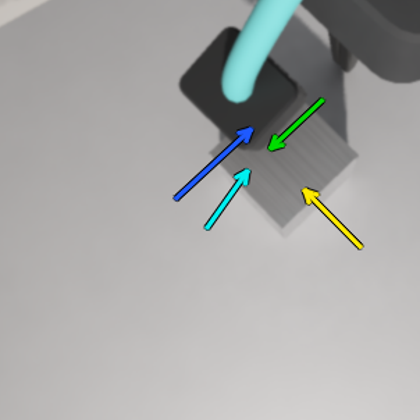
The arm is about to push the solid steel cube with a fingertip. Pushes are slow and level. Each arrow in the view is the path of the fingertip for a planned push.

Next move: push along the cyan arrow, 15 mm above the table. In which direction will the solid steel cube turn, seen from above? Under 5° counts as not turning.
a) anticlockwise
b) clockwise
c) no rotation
b
